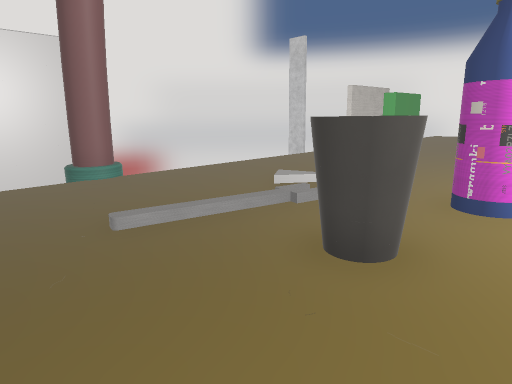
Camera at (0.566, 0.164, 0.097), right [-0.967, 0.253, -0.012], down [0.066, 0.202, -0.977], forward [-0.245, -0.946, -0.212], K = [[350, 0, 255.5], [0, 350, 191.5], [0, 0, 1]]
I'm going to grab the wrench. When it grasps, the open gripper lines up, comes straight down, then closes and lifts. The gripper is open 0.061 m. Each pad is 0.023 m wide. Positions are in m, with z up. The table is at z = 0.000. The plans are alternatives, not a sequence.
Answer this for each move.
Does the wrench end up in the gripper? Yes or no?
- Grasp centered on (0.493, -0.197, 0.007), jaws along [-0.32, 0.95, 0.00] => Yes
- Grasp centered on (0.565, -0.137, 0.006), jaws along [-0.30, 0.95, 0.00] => No
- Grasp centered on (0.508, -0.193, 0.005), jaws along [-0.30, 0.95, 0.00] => Yes
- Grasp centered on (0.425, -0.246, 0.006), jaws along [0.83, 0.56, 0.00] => No
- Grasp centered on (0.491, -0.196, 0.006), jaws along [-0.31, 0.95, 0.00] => Yes
